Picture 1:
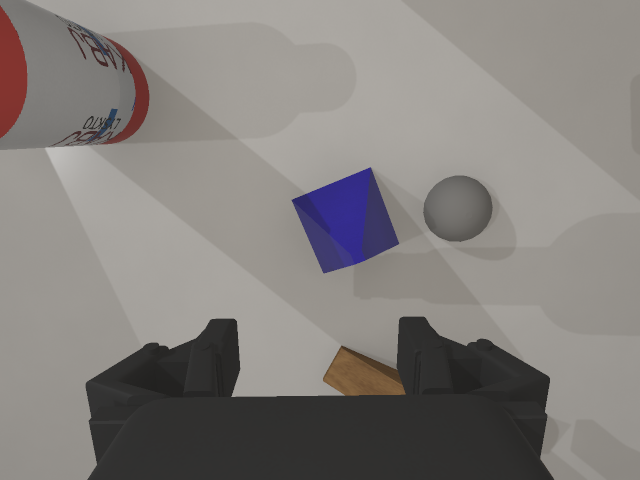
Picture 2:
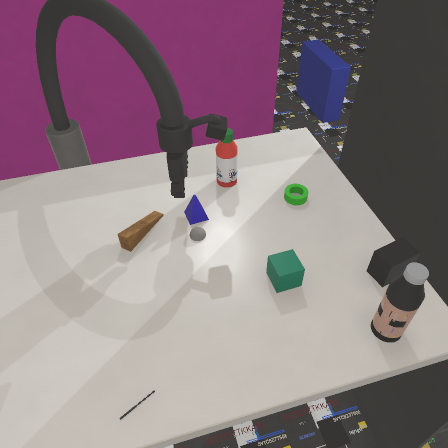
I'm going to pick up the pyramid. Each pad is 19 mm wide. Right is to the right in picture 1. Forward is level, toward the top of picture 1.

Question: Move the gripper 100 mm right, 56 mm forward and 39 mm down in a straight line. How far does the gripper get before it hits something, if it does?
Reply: About 49 mm
